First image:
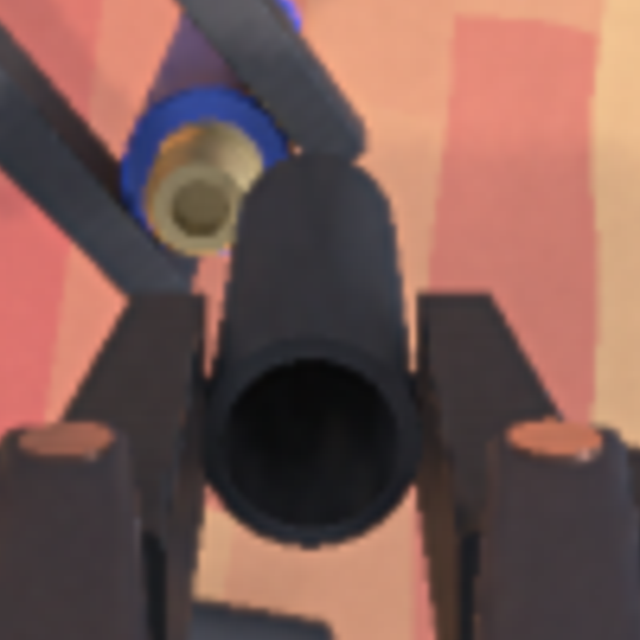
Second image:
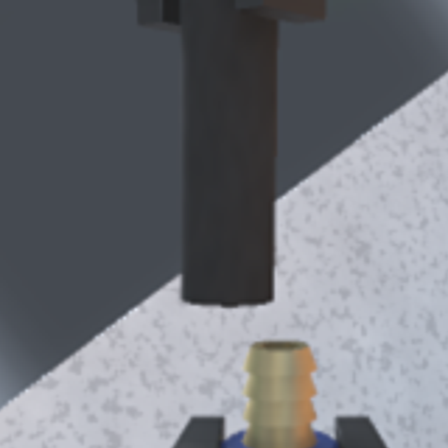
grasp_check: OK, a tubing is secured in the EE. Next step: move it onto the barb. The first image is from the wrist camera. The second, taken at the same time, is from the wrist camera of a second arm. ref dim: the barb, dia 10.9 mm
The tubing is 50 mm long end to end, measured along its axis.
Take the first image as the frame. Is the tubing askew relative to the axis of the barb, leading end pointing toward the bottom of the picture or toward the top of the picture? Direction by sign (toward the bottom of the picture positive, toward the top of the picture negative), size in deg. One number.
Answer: -1
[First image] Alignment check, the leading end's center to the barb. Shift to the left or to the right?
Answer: left
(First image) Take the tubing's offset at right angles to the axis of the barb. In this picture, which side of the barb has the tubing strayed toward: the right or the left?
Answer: It has strayed toward the right.
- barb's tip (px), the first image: (199, 209)
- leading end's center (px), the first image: (315, 228)
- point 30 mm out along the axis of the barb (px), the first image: (177, 306)
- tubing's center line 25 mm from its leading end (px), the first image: (313, 317)
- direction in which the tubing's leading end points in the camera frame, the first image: [0.00, -0.15, 0.99]
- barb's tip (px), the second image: (280, 345)
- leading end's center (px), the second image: (227, 300)
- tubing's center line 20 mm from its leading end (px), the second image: (228, 167)
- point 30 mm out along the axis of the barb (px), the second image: (280, 133)
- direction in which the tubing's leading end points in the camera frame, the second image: [-0.01, 0.99, 0.12]
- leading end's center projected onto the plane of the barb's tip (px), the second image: (228, 336)
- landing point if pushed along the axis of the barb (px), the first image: (315, 213)
